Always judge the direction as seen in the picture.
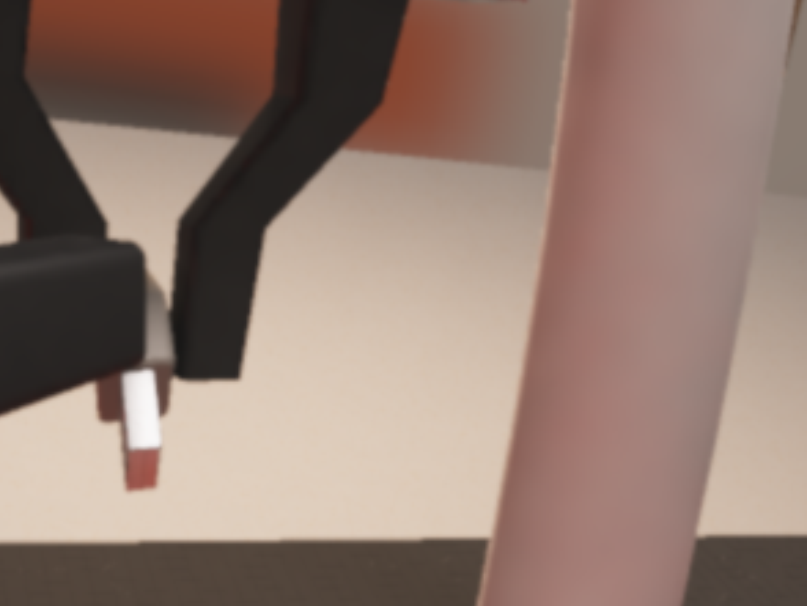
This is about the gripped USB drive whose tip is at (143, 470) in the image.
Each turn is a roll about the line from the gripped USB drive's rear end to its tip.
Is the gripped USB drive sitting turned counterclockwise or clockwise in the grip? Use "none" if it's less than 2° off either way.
counterclockwise

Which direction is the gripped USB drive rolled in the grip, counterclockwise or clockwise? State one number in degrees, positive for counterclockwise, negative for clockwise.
12
